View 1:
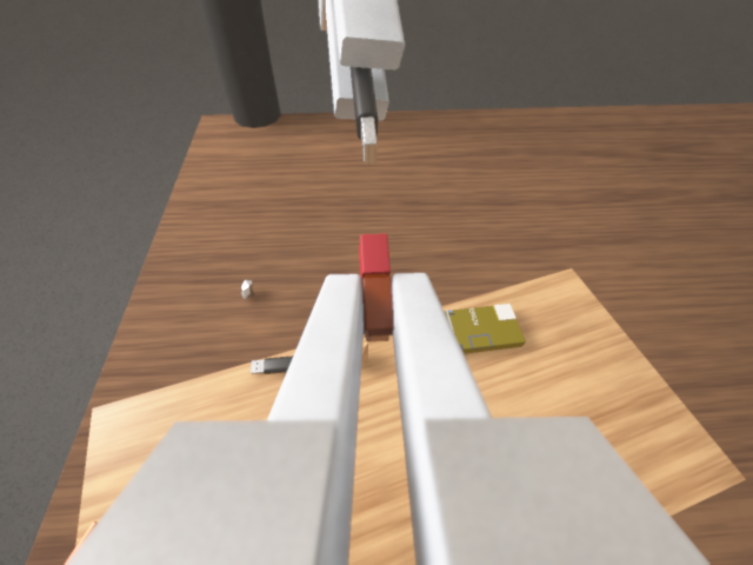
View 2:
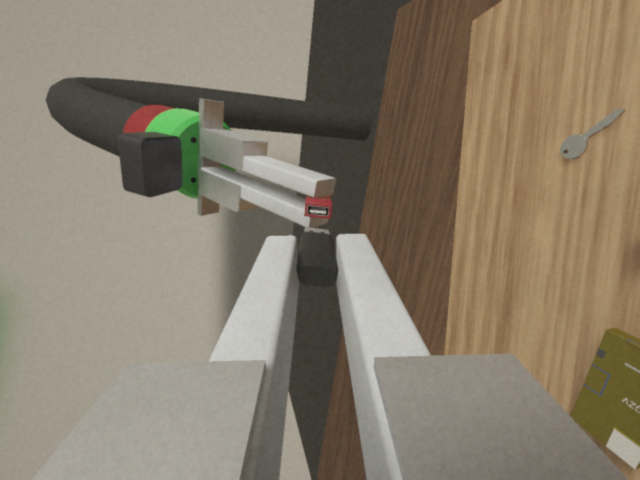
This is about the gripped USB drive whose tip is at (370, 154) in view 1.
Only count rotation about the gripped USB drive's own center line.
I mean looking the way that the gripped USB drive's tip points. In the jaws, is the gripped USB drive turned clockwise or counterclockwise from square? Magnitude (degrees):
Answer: 9° clockwise
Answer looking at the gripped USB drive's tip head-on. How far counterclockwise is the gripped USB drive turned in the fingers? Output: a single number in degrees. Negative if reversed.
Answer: 9
